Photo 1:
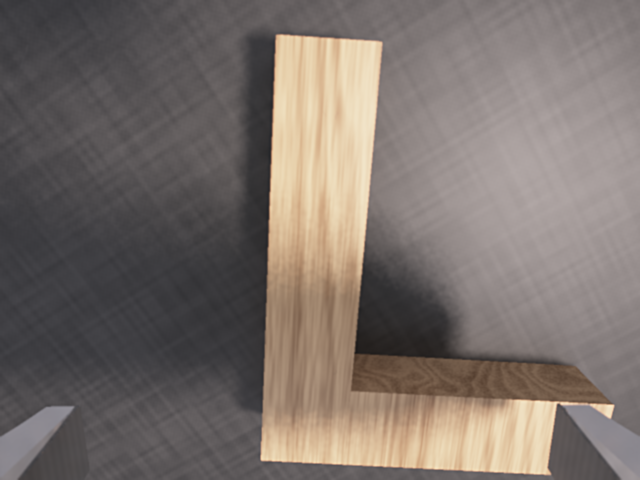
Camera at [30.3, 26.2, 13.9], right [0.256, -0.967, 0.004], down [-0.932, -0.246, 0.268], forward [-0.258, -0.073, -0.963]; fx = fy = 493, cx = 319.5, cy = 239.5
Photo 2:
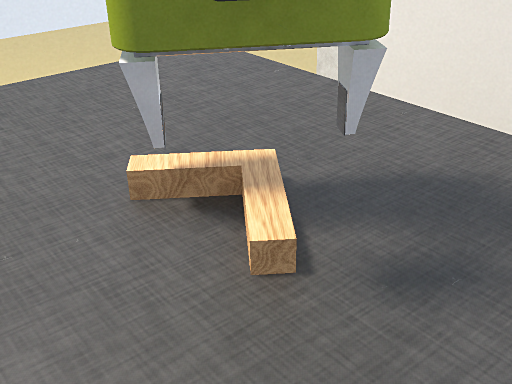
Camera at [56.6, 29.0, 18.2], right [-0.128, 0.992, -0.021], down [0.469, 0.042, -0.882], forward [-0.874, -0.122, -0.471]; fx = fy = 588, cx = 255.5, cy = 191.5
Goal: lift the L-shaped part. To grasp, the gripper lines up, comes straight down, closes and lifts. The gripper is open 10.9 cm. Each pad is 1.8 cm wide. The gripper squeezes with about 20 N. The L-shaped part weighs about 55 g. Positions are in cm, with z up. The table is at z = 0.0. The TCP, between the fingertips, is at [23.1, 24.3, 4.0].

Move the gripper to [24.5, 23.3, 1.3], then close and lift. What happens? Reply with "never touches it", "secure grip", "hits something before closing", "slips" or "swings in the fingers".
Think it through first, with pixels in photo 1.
Open fingertips: [171, 340] and [558, 338]
Their height above the table: 1.3 cm
Way in: clear.
The fingers overlap it by 0.8 cm from their tips.
Width at the pads: 2.3 cm
Once gripped, the pads press on it head-on.
Weight: about 55 g
Center of mass: [377, 324], 1.9 cm horizontally from the middle of where it's gripped
The pads can hold that.
Answer: secure grip

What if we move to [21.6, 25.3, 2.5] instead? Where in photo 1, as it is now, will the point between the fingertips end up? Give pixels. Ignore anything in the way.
[268, 436]
